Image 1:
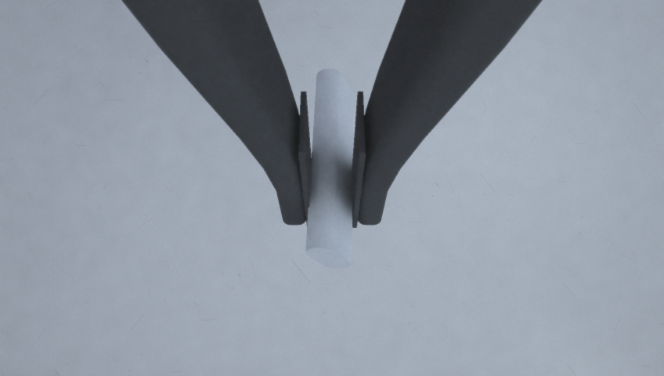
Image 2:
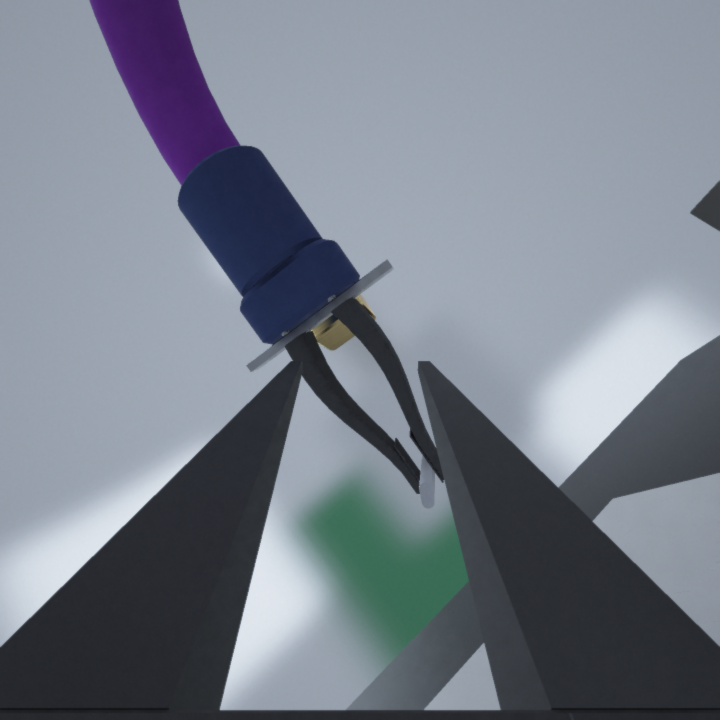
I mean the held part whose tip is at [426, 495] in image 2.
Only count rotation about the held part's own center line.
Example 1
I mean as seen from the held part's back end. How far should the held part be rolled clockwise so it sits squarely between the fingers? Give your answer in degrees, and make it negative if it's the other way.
24
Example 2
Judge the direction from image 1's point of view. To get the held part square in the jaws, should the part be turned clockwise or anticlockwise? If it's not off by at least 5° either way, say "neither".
Clockwise
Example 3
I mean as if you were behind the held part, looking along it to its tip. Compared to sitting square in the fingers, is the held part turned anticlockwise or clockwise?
Anticlockwise
